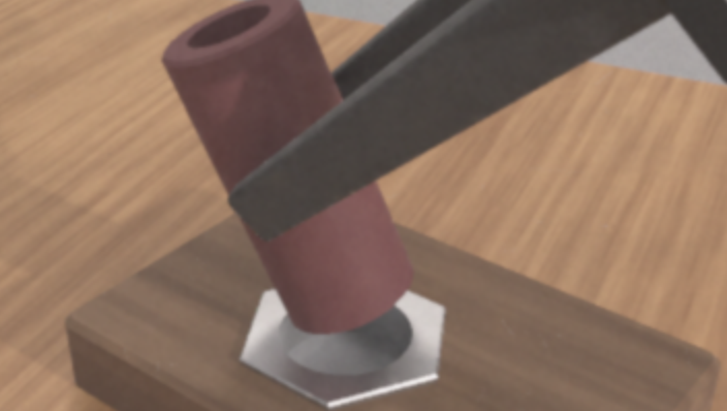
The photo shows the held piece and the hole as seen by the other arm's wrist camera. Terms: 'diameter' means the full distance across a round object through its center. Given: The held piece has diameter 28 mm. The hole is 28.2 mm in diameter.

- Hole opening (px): (345, 331)
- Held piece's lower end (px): (350, 291)
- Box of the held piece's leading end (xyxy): [289, 252, 413, 334]
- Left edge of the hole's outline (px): (278, 331)
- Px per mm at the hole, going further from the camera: 3.0
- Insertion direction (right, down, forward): [-0.01, 0.84, 0.54]
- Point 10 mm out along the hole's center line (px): (345, 292)
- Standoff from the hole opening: 6.9 mm
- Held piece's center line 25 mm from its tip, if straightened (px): (350, 189)
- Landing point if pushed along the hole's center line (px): (350, 318)
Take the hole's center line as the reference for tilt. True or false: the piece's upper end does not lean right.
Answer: true
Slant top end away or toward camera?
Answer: toward
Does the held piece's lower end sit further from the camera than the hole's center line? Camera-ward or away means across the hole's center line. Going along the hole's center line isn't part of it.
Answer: Yes
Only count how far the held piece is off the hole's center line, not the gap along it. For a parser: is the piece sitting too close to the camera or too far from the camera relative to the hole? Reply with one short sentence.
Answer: It is too far from the camera.
